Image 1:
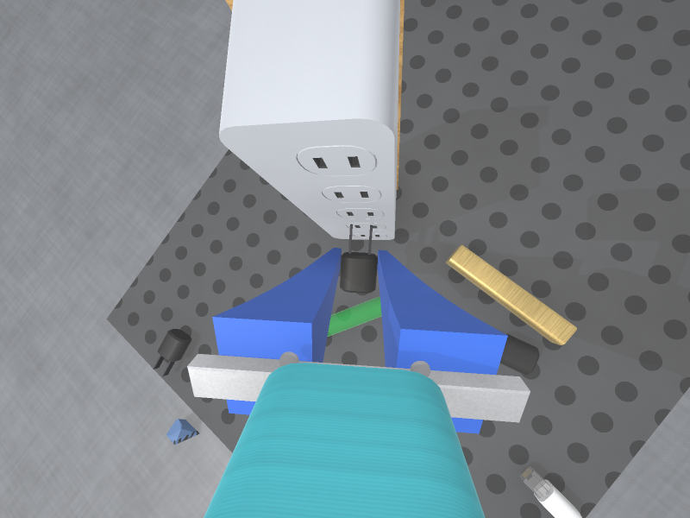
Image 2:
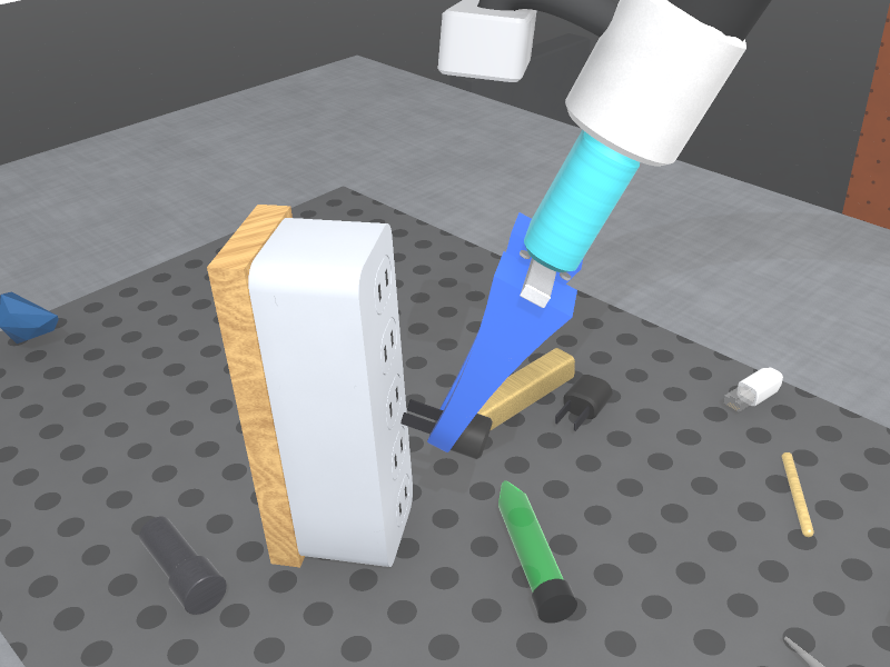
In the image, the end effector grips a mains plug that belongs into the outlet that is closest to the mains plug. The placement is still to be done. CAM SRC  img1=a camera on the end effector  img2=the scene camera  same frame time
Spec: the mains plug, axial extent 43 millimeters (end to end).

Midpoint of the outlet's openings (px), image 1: x=360, y=214
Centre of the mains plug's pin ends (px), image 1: x=361, y=224
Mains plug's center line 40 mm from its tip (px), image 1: x=357, y=285
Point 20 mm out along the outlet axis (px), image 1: x=358, y=246
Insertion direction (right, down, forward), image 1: [0.06, -0.99, 0.10]
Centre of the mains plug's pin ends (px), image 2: x=405, y=411
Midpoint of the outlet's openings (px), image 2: x=394, y=401
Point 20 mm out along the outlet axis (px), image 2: x=433, y=405
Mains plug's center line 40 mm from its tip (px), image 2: x=481, y=437
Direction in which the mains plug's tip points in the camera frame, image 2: [-0.94, -0.32, 0.06]
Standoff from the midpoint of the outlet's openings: 5 mm
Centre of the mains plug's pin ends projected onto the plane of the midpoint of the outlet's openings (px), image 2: x=394, y=410
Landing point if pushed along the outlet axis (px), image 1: x=361, y=216
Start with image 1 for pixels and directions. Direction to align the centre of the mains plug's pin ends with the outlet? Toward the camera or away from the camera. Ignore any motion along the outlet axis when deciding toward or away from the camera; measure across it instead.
Toward
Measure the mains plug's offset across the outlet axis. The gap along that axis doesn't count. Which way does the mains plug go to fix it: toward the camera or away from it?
Toward the camera, 5 mm.
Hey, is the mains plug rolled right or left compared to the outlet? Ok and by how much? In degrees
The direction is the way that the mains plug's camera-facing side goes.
Right, 8°
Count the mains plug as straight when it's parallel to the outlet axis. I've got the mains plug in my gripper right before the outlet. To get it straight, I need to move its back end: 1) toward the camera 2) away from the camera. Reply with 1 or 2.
1
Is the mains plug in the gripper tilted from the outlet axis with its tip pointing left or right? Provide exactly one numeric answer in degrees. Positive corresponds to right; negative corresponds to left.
0
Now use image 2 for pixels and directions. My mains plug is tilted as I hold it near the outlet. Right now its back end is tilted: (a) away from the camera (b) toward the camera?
a
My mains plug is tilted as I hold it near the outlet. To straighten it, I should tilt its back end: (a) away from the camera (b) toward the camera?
b
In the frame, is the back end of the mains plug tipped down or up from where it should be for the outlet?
down
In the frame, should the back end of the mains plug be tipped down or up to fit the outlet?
up
